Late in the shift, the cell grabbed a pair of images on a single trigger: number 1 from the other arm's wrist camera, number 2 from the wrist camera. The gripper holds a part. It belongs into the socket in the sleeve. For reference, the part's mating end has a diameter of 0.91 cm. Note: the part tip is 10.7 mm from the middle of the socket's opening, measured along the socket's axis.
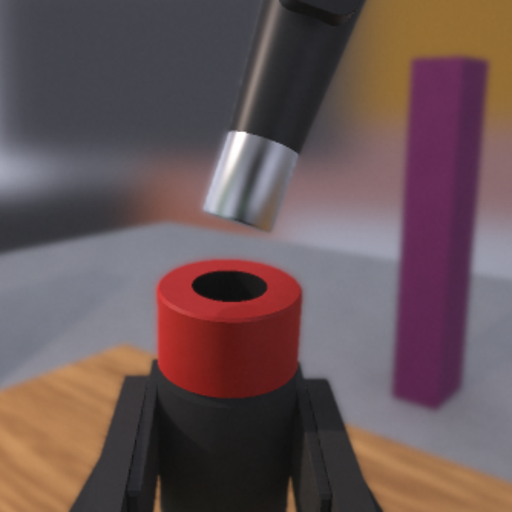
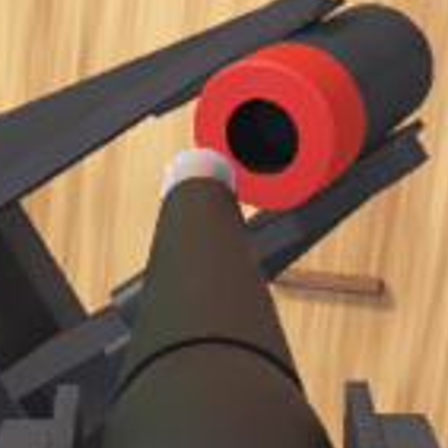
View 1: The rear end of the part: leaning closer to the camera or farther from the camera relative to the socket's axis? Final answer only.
farther

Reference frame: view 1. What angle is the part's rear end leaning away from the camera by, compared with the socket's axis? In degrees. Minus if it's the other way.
21

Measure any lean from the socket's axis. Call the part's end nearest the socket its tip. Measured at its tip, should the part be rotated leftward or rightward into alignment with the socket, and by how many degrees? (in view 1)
Rightward, 17°

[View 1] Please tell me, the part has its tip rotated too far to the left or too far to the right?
Too far to the left.

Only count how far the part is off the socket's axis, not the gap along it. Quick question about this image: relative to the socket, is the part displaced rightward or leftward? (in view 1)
It's displaced rightward.

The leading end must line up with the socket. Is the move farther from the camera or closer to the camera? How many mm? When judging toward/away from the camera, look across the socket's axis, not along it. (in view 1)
4.9 mm farther

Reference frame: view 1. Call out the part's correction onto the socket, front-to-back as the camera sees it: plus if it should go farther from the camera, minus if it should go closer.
+4.9 mm
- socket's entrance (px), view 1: (229, 285)
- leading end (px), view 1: (236, 222)
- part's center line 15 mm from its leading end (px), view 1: (275, 107)
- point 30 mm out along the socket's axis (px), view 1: (236, 57)
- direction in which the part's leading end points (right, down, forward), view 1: [-0.32, 0.95, -0.02]
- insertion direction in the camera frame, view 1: [-0.02, 0.94, 0.34]
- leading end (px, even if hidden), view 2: (198, 181)
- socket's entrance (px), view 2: (261, 137)
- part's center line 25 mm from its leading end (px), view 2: (203, 269)
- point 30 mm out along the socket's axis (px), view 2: (151, 208)
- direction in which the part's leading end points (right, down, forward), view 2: [-0.02, -0.31, 0.95]
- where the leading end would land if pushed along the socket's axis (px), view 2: (234, 157)
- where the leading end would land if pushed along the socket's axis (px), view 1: (234, 301)

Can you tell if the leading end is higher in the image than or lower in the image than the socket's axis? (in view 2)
lower

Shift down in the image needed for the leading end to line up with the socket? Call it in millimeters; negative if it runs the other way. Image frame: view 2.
-3.3
